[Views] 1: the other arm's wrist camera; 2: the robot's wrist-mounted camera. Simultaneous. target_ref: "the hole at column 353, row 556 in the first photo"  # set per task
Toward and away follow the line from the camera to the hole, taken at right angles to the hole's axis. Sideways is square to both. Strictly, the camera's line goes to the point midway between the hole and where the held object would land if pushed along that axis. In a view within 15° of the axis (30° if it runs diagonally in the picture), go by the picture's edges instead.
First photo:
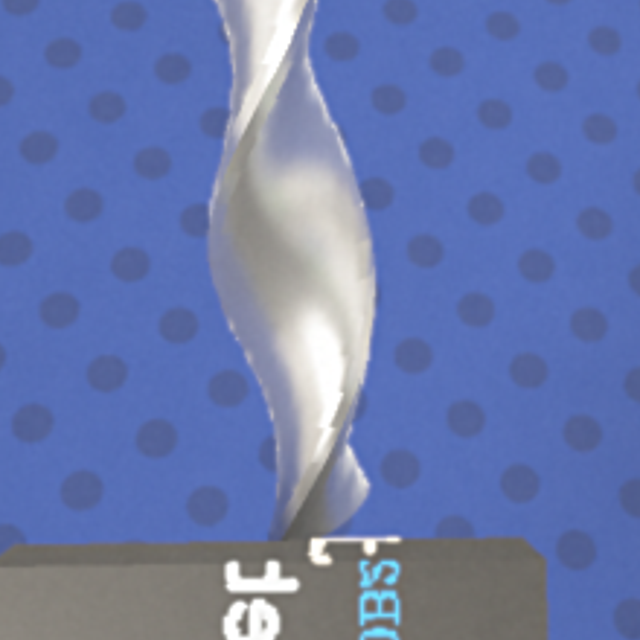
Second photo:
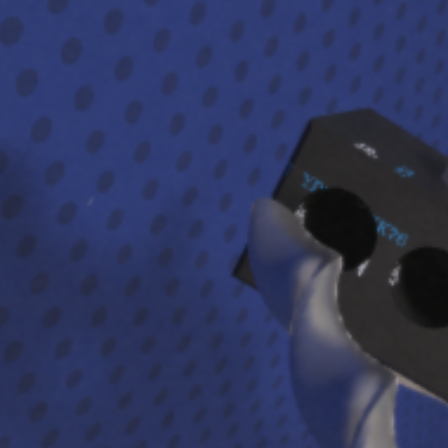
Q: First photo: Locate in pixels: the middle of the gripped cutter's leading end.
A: (319, 512)
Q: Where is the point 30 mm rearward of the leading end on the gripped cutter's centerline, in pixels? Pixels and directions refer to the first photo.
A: (282, 169)
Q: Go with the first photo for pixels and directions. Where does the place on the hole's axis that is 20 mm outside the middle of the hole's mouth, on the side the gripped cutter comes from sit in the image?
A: (354, 307)
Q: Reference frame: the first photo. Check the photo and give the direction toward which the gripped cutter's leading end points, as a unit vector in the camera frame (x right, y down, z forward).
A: [0.06, 0.94, 0.32]
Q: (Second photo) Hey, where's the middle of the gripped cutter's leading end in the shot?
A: (283, 230)
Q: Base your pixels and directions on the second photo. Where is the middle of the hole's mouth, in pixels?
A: (335, 229)
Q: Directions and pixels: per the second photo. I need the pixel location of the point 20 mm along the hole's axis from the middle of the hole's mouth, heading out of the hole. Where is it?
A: (293, 250)
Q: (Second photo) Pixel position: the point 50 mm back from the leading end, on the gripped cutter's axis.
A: (356, 413)
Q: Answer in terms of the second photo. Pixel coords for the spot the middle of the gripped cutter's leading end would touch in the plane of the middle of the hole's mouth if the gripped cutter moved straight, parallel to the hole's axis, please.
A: (291, 226)
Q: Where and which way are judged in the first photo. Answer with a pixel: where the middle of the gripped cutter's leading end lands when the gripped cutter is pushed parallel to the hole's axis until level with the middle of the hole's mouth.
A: (318, 558)
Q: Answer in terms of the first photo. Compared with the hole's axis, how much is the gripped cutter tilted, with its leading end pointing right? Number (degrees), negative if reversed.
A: 6
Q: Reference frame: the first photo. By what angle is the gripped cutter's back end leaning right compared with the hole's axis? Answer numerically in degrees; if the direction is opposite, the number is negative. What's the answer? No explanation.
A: -6
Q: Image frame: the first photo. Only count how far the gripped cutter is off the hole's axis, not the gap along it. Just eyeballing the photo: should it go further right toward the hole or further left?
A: It should go further right.
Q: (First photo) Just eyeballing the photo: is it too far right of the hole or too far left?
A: It's too far left.
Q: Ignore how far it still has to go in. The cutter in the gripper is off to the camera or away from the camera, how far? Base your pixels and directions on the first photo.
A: Away from the camera, 6 mm.
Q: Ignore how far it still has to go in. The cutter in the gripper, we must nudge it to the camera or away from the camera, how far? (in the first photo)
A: To the camera, 6 mm.
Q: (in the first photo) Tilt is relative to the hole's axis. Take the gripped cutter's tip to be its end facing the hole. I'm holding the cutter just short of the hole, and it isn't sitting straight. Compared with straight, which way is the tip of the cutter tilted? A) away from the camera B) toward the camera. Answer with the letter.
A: A
